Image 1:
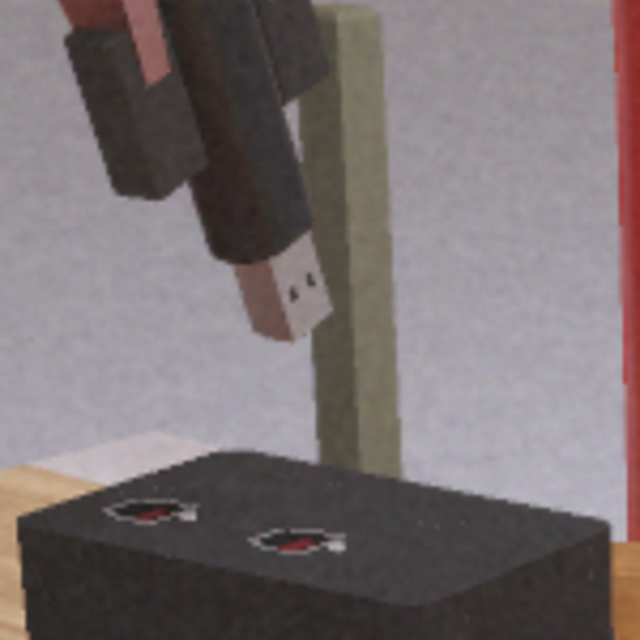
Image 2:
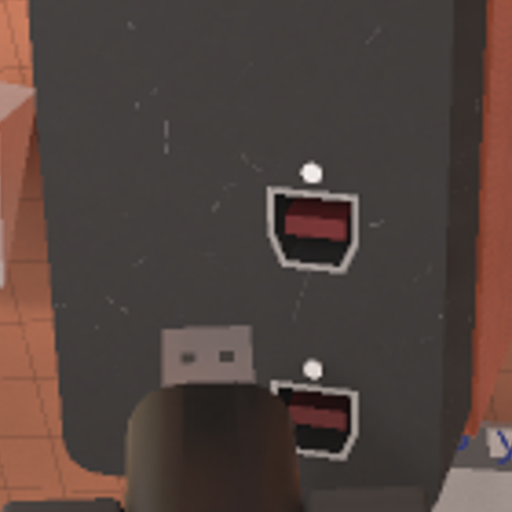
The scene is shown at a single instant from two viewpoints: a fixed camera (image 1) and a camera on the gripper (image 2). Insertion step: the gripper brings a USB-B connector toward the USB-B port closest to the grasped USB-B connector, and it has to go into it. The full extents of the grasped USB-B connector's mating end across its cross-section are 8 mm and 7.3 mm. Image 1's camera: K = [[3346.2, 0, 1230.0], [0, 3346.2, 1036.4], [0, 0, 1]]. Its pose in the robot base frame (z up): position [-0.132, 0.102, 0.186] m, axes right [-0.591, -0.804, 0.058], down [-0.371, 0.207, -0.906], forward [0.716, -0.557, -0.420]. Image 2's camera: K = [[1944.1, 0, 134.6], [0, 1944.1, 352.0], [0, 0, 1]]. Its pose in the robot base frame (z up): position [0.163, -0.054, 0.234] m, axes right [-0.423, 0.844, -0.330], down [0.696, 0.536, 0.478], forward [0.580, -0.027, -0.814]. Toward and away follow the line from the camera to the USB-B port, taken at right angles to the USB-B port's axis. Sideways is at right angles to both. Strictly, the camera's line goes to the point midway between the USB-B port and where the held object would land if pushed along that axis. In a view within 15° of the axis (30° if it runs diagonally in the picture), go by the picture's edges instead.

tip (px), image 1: (290, 324)
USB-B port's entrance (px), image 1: (294, 540)
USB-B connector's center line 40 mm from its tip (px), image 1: (196, 18)
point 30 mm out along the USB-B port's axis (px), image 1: (279, 303)
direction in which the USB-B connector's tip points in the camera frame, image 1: [0.08, 0.75, 0.66]
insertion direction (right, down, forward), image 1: [-0.06, 0.91, 0.42]
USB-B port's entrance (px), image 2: (313, 230)
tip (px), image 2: (207, 360)
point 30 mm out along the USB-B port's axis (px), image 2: (229, 371)
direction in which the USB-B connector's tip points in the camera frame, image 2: [0.01, -0.50, 0.86]
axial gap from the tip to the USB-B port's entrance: 27 mm
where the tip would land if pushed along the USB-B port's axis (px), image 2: (283, 237)
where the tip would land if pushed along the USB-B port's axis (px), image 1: (302, 533)
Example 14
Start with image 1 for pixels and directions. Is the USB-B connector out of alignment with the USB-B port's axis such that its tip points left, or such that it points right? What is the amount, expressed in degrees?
right, 12°
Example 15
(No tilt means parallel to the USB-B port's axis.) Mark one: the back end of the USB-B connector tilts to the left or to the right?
left
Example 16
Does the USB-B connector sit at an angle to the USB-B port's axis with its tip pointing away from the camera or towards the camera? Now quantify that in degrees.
away, 14°
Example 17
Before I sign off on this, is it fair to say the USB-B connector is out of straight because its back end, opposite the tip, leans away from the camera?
No
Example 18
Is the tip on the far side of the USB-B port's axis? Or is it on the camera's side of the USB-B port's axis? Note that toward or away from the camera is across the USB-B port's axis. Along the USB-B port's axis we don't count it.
far side
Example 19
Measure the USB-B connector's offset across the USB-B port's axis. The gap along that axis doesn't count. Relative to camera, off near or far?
Far
